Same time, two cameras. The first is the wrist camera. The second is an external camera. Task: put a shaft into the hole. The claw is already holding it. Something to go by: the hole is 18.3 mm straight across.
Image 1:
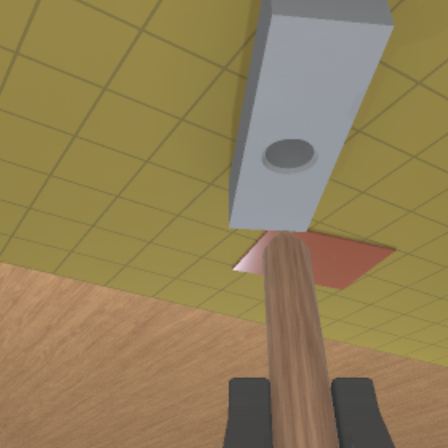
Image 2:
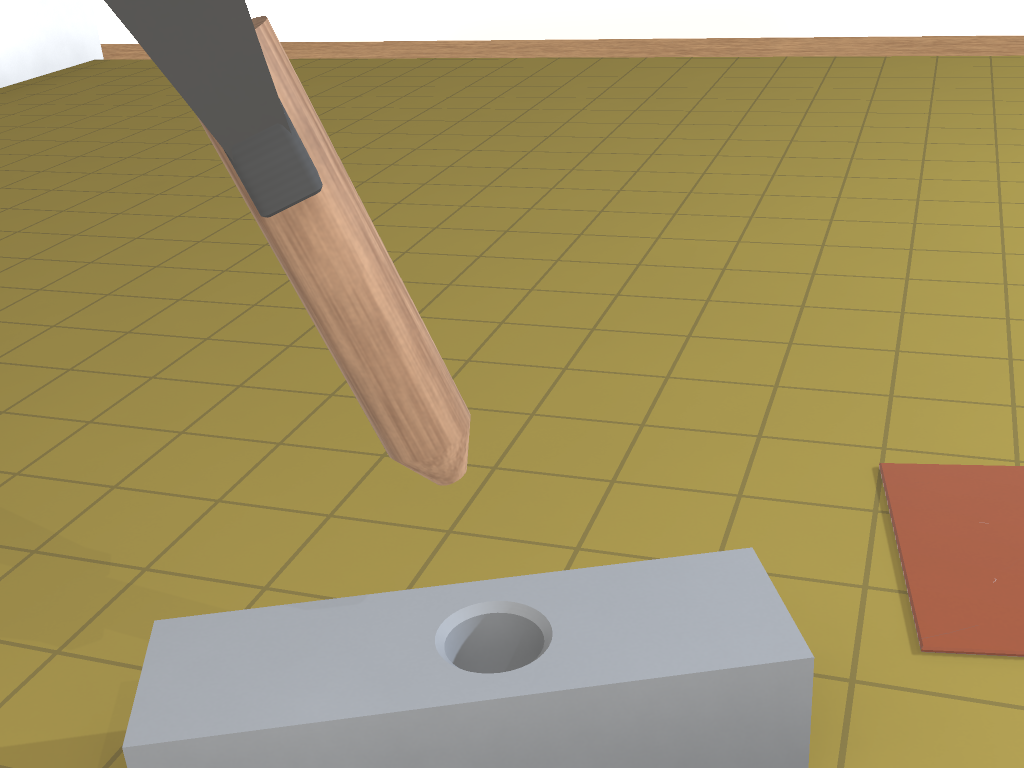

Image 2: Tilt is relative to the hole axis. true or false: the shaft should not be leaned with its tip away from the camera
true
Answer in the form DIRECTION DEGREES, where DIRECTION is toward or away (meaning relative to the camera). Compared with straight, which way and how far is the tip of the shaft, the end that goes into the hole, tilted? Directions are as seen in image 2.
away 4
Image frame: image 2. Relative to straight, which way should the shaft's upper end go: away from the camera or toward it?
Its upper end should go away from the camera.
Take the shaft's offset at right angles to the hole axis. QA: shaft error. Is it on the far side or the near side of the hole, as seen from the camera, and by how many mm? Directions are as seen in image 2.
Near side, 5.4 mm
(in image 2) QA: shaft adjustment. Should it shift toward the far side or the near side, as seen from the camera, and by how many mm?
Far side, 5.4 mm
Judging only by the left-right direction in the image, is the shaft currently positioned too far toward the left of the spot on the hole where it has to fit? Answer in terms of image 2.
Yes
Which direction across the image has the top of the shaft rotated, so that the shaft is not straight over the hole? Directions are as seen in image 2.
Left
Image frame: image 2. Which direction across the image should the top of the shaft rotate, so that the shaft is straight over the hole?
Right
